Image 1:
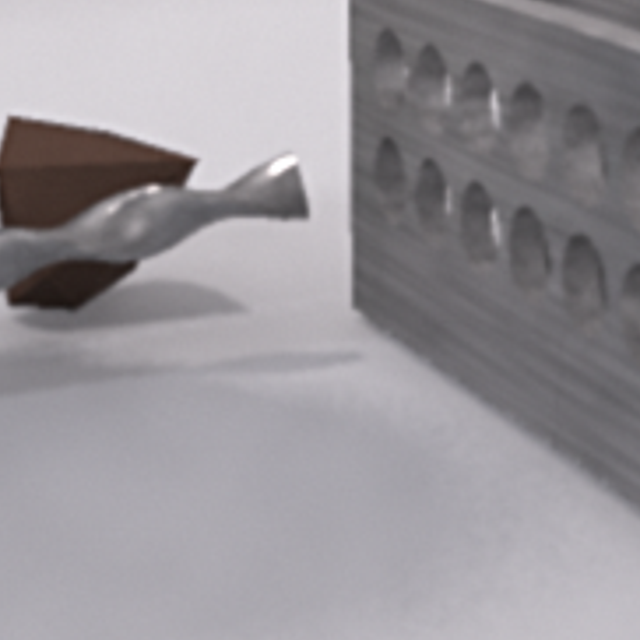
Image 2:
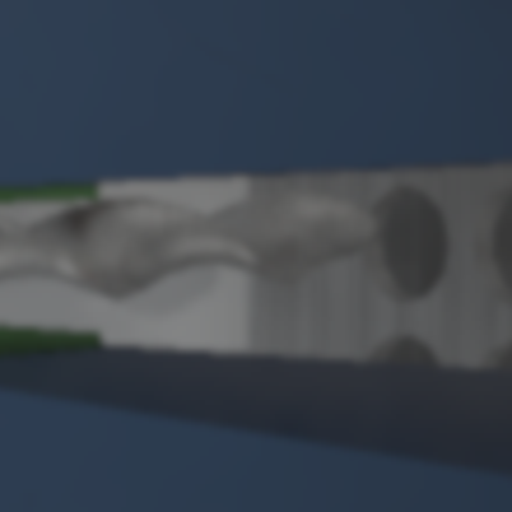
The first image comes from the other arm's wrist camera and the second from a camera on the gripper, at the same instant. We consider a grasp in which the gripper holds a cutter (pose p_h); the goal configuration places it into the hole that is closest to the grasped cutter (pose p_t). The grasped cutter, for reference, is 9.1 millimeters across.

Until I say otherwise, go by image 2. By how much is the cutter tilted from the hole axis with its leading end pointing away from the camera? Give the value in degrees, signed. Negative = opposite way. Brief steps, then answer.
Leading end at (345, 235)
30 mm back along its center line: (135, 248)
If it were straight, that would be at (170, 249)
The difference has a component of 37.0 px further from the camera
At about 8.12 px/mm, that's 37.0 / 8.12 = 4.6 mm
Its rear end leans asin(4.6 / 30) = 9° that way, so its leading end points nearer to the camera
Answer: -9
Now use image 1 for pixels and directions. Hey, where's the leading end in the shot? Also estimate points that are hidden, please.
(299, 185)
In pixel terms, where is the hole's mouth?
(390, 180)
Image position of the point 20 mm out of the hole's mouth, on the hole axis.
(247, 192)
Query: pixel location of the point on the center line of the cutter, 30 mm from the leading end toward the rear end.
(83, 238)
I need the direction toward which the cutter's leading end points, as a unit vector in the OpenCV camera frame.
[0.95, -0.21, 0.24]
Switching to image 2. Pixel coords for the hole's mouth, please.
(404, 244)
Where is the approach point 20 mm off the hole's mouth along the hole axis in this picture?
(304, 253)
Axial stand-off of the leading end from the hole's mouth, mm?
12.2 mm
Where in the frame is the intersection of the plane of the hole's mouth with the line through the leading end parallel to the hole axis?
(404, 231)
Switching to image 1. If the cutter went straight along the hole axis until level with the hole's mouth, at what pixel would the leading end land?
(386, 178)
